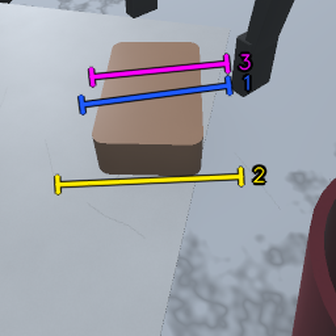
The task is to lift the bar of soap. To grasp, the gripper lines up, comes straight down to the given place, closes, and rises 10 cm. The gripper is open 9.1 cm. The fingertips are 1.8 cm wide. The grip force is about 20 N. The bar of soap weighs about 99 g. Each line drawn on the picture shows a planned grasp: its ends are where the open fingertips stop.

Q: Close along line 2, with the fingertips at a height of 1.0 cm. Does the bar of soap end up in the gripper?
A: No.
